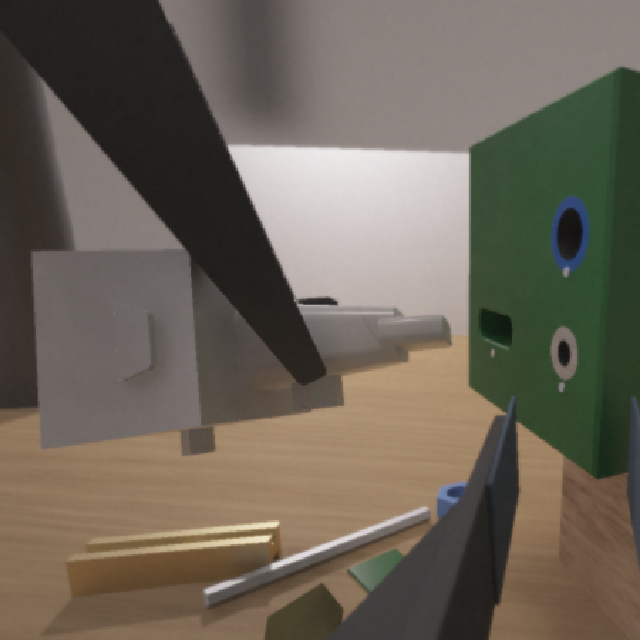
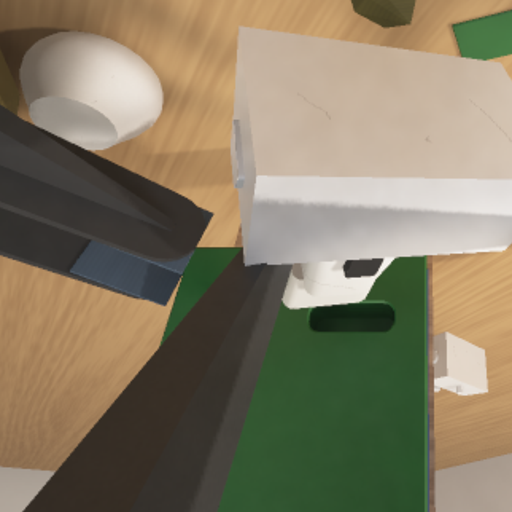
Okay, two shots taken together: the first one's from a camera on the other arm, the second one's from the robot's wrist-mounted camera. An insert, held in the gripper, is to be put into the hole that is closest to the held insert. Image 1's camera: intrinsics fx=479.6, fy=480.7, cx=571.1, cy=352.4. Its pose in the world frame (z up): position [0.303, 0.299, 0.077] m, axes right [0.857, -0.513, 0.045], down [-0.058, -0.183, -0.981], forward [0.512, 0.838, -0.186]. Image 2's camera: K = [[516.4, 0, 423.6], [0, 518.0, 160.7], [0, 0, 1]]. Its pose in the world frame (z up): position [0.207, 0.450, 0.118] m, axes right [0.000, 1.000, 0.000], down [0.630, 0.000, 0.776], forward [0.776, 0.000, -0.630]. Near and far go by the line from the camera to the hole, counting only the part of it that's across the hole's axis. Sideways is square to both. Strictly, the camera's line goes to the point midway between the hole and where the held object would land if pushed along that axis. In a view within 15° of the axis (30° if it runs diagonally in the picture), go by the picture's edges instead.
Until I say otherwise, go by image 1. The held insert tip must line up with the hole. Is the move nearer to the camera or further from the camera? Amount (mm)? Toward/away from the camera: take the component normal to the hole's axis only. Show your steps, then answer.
Image 1: tip at (447, 331), hole at (493, 327)
Image 2: tip at (324, 294), hole at (351, 316)
Let g be the gap along the axis, d the offset away from image 1's camera, and s the offset downward in image 1
s ≈ 0.7 mm
In image 1 it looks 12.0 mm out along the axis: 0.93 g + 0.37 d = 12.0
In image 2 it looks -5.5 mm across the axis (right is positive): 0.98 d + 0.18 s = -5.5
Solving: g = 15.2 mm, d = -5.7 mm
Answer: 5.7 mm further

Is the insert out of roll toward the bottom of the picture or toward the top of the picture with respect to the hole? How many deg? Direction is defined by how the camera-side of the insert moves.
17° up

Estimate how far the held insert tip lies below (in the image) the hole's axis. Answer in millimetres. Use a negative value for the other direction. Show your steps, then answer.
Tip at (447, 331), hole at (493, 327)
Gap along the axis ≈ 15.2 mm
Pushed straight in, it lands at (501, 329)
Its miss has a component of 2.6 px toward the bottom of the picture
Scale that way ≈ 3.53 px/mm
Offset = 2.6 / 3.53 = 0.7 mm
Answer: +0.7

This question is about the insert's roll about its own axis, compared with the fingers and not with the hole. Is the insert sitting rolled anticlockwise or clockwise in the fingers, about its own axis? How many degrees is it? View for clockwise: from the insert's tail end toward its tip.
18° anticlockwise

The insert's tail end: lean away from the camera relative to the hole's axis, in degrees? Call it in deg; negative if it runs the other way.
+22

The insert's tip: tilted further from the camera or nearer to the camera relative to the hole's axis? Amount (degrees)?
22° nearer
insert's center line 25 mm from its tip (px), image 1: (347, 341)
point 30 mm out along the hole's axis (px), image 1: (383, 331)
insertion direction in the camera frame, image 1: [0.86, -0.06, 0.51]
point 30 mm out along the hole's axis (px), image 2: (338, 268)
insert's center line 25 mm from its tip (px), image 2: (347, 242)
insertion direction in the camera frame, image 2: [0.00, 0.63, 0.78]
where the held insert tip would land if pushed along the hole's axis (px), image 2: (332, 317)

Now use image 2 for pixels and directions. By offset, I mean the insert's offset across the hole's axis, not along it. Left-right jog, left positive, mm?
-5.4 mm

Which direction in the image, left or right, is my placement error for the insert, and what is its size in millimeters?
Left, 5.4 mm
